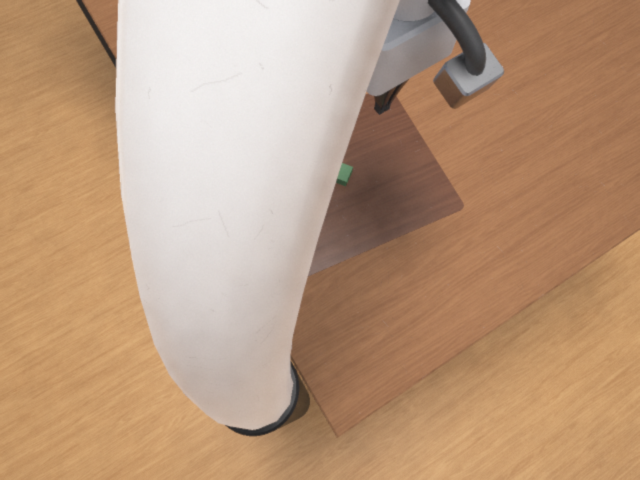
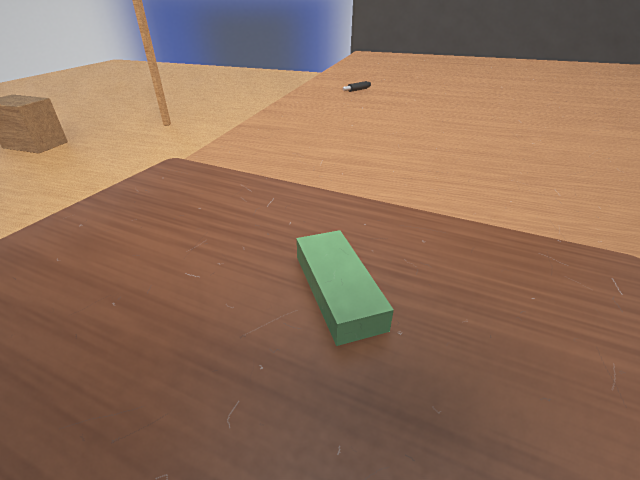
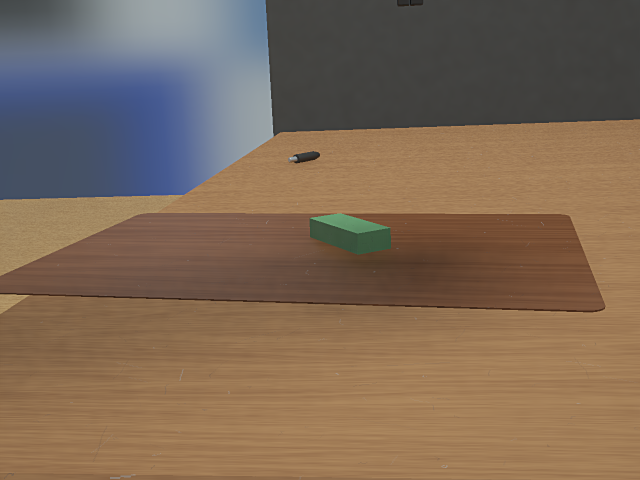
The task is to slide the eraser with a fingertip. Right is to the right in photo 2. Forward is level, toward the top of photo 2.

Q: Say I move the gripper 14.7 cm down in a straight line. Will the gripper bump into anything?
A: Yes
